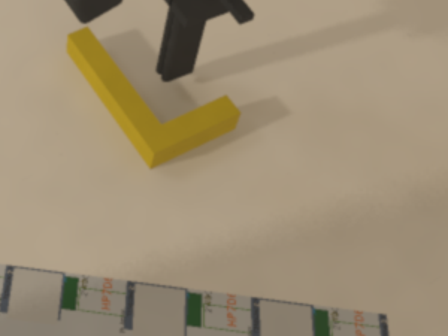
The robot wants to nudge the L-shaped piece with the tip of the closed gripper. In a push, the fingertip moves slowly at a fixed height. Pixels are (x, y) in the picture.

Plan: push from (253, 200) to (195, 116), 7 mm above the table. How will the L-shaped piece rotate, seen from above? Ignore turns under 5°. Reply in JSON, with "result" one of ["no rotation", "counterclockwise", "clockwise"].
{"result": "counterclockwise"}
